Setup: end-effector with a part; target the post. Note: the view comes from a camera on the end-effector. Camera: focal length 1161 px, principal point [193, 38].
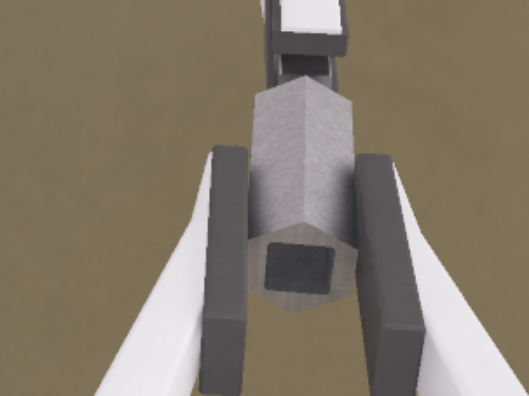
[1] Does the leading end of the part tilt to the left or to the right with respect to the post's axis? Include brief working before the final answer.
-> Leading end at [301, 118]
30 mm back along its center line: [299, 238]
If it were straight, that would be at [307, 237]
The difference has a component of 8.3 px to the left
At about 6.59 px/mm, that's 8.3 / 6.59 = 1.3 mm
Its rear end leans asin(1.3 / 30) = 2° that way, so its leading end points to the right
=> right
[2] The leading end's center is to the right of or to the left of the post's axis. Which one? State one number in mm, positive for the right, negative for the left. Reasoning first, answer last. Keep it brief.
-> Leading end at [301, 118], post at [303, 96]
Gap along the axis ≈ 8.1 mm
Pushed straight on, it lands at [299, 91]
Its miss has a component of 3.8 px to the left
Scale that way ≈ 5.58 px/mm
Offset = 3.8 / 5.58 = 0.7 mm
=> -0.7
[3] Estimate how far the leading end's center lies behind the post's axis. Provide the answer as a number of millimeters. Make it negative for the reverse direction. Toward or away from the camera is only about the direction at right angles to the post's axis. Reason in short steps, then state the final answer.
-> Leading end at [301, 118], post at [303, 96]
Gap along the axis ≈ 8.1 mm
Pushed straight on, it lands at [299, 91]
Its miss has a component of 5.3 px toward the viewer
Scale that way ≈ 4.51 px/mm
Offset = 5.3 / 4.51 = 1.2 mm
=> -1.2
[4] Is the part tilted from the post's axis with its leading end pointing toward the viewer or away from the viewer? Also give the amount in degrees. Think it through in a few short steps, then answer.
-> Leading end at [301, 118]
30 mm back along its center line: [299, 238]
If it were straight, that would be at [307, 237]
The difference has a component of 1.2 px away from the viewer
At about 4.89 px/mm, that's 1.2 / 4.89 = 0.2 mm
Its rear end leans asin(0.2 / 30) = 0° that way
=> 0°
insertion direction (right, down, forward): [0.04, -0.54, 0.84]
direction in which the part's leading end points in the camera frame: [0.08, -0.55, 0.83]
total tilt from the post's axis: 2°
